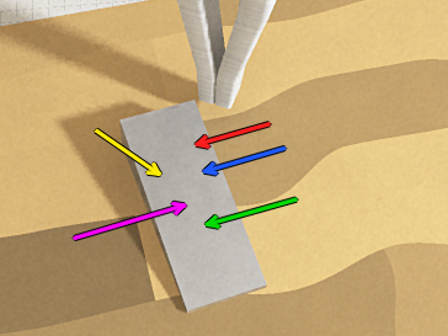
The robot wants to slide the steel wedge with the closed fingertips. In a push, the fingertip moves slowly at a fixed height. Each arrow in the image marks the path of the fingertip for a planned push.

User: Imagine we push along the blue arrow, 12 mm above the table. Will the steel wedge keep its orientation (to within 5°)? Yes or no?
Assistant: Yes
